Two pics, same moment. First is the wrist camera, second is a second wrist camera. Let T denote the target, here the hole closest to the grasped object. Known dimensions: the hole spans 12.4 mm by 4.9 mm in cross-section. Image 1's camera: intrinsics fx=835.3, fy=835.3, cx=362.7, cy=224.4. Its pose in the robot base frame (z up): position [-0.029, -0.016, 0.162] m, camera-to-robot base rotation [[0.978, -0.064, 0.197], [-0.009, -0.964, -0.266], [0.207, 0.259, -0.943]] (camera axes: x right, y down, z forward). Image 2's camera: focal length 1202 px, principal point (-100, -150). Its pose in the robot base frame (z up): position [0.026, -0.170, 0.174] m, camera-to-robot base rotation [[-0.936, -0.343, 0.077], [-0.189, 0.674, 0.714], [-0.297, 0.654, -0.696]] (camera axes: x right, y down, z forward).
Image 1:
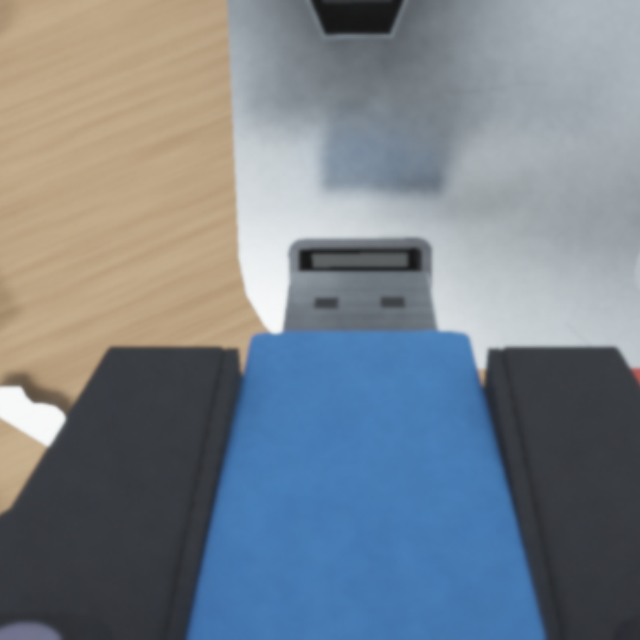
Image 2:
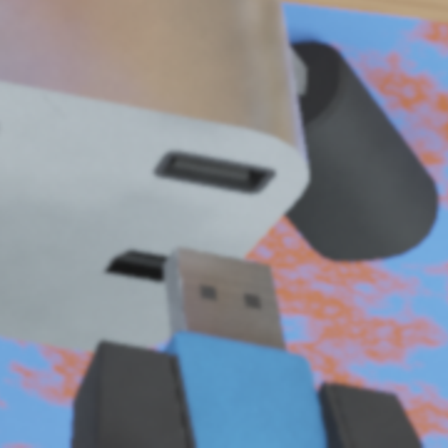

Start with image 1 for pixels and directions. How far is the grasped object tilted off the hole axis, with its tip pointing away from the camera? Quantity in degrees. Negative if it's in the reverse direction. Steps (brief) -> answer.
If it were straight, the grasped object would be seen about 20° from end-on
It's seen about 28° from end-on
Its back end leans 28 - 20 = 8° further from the camera, so its tip points nearer to the camera
=> -8
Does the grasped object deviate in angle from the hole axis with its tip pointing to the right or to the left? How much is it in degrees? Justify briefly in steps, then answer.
Tip at (359, 293)
30 mm back along its center line: (363, 558)
If it were straight, that would be at (356, 491)
The difference has a component of 8.4 px to the right
At about 18.81 px/mm, that's 8.4 / 18.81 = 0.4 mm
Its back end leans asin(0.4 / 30) = 1° that way, so its tip points to the left
=> 1 degree left
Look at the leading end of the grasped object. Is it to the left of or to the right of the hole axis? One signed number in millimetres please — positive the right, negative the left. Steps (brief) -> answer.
Tip at (359, 293), hole at (360, 271)
Gap along the axis ≈ 11.3 mm
Pushed straight in, it lands at (359, 254)
Its miss has a component of 0.8 px to the left
Scale that way ≈ 9.98 px/mm
Offset = 0.8 / 9.98 = 0.1 mm
=> -0.1
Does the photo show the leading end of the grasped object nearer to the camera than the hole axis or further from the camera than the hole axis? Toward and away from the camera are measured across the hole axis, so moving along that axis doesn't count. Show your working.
Image 1: tip at (359, 293), hole at (360, 271)
Image 2: tip at (216, 264), hole at (213, 172)
Let g be the gap along the axis, d the offset away from image 1's camera, and s the offset to the right in image 1
s ≈ -0.1 mm
In image 1 it looks 1.9 mm out along the axis: 0.32 g + 0.95 d = 1.9
In image 2 it looks 10.6 mm out along the axis: 0.87 g - 0.45 d - 0.21 s = 10.6
Solving: g = 11.2 mm, d = -1.8 mm
=> nearer
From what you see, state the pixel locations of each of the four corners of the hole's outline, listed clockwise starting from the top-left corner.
(298, 248), (421, 247), (421, 293), (299, 294)
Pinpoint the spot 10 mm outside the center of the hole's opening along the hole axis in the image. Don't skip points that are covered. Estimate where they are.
(359, 307)
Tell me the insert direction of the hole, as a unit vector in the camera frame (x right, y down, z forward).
[0.00, -0.27, 0.96]
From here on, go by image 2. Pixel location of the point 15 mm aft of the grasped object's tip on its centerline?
(234, 383)
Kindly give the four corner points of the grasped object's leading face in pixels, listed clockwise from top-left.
(175, 244), (271, 263), (257, 284), (162, 265)
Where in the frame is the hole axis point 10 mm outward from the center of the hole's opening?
(221, 247)
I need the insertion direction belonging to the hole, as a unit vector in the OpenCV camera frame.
[0.10, -0.71, 0.70]
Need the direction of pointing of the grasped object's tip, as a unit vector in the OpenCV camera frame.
[0.08, -0.60, 0.79]
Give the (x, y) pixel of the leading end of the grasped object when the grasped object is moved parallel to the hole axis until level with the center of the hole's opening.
(209, 179)
